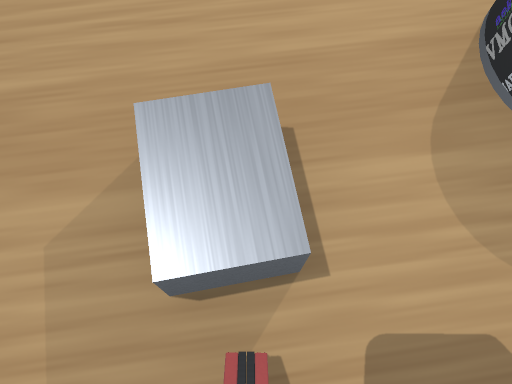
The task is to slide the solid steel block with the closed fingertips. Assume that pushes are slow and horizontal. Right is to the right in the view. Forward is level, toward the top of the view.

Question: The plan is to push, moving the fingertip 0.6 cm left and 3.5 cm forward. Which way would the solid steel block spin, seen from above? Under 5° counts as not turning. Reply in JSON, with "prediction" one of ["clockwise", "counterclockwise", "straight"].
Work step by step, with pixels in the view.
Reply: The push goes from (246, 366) to (227, 247).
In the view, it goes mostly up.
The center of mass is at (219, 190). Projected to the push's height, it's at (220, 195).
The push's line passes through the center of mass.
Pushing up, through the center of mass, slides it with almost no turn.
Answer: {"prediction": "straight"}

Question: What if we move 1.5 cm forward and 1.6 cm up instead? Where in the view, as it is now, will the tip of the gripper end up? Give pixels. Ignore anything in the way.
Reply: (246, 308)

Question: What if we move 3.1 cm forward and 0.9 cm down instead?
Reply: (247, 266)
